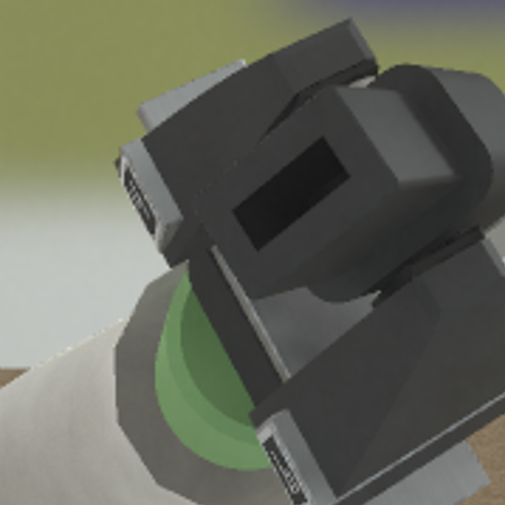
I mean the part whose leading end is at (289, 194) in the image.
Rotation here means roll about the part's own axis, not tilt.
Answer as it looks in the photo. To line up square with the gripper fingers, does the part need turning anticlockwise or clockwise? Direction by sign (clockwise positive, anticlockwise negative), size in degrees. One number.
3.0
